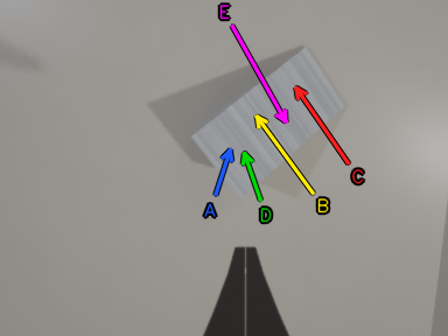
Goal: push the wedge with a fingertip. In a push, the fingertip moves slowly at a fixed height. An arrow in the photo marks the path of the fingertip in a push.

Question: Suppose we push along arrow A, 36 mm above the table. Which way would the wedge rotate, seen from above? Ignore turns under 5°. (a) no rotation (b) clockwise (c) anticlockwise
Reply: b
